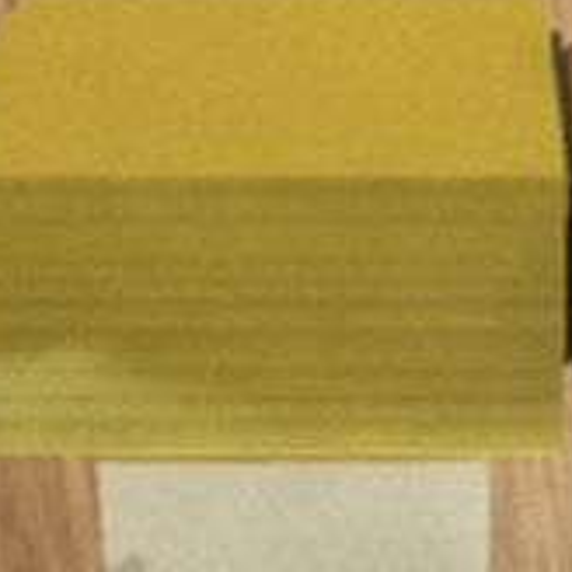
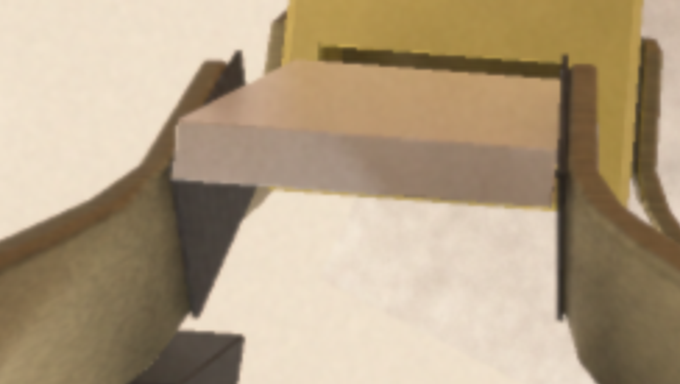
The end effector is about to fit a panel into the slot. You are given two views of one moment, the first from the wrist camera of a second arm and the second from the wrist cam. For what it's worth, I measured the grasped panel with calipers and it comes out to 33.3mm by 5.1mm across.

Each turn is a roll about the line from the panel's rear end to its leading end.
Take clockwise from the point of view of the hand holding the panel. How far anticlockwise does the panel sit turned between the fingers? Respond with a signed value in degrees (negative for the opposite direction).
-4
